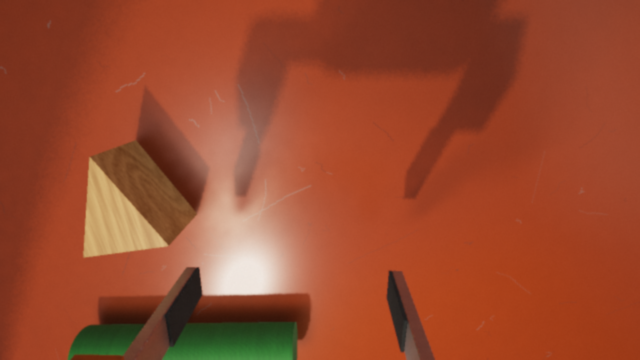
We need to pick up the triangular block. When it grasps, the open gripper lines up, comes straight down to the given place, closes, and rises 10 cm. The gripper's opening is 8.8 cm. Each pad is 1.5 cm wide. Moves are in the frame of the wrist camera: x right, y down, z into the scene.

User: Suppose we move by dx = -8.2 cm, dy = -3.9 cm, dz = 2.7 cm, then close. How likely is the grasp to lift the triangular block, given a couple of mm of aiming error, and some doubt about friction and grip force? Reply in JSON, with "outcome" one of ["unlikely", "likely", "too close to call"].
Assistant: {"outcome": "likely"}
